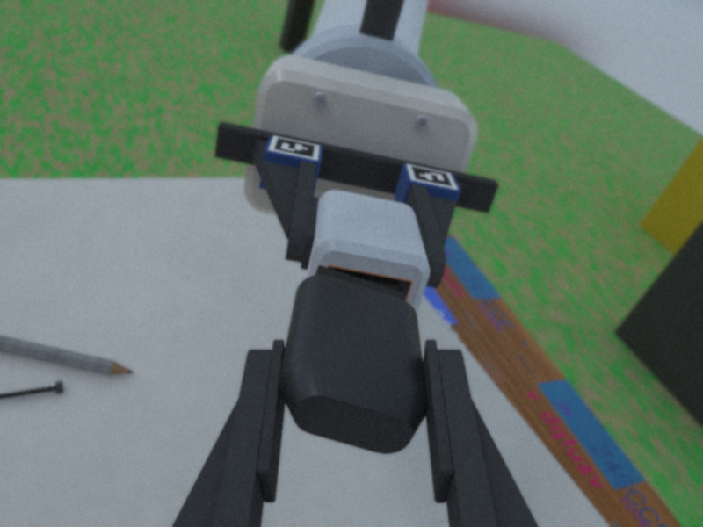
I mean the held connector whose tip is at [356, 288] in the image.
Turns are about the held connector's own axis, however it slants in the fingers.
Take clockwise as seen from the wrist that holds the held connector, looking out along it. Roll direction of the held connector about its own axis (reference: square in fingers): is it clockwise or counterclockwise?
clockwise
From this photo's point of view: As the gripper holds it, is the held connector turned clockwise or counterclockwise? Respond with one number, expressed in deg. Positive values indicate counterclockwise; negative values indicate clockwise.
-21
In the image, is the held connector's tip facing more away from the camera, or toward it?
away
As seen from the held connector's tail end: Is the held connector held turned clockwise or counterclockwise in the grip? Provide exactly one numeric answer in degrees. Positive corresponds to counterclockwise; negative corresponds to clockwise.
-21
